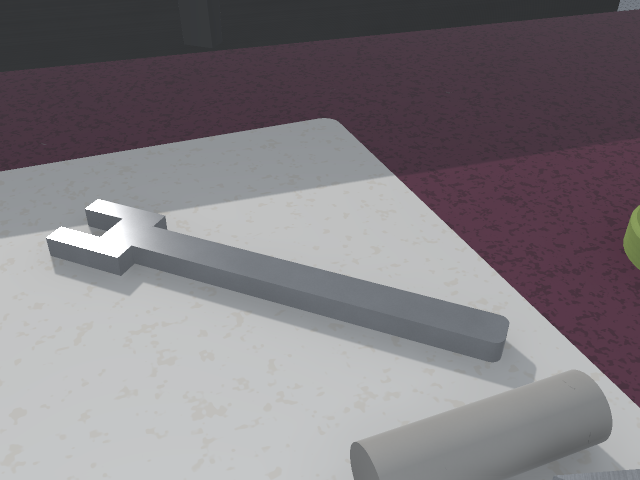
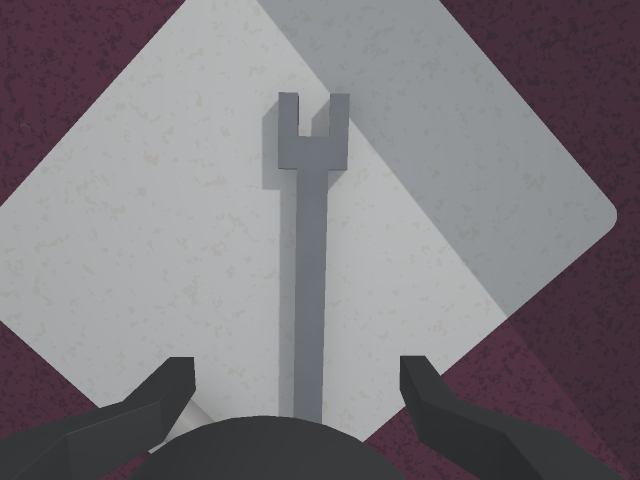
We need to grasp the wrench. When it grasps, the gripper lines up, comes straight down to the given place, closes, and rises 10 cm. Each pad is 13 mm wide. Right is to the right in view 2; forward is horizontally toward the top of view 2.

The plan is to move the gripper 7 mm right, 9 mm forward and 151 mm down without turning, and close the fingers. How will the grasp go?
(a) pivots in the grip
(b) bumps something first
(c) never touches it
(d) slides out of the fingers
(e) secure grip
e
